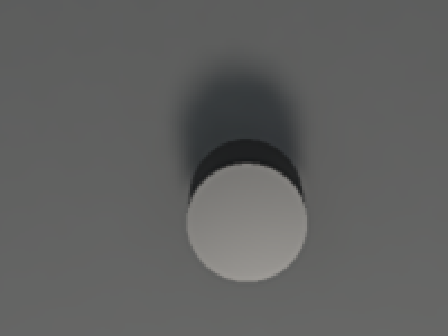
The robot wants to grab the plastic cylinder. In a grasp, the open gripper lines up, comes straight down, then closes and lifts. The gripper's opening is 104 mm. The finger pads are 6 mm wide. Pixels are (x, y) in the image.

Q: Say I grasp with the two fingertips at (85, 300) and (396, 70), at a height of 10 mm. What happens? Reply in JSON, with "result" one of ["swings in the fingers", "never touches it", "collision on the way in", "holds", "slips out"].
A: {"result": "holds"}
